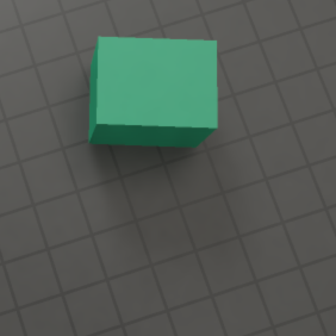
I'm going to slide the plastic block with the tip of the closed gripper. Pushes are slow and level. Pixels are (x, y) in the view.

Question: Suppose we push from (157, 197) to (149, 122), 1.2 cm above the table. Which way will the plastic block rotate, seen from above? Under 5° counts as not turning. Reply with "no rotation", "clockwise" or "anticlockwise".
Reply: no rotation
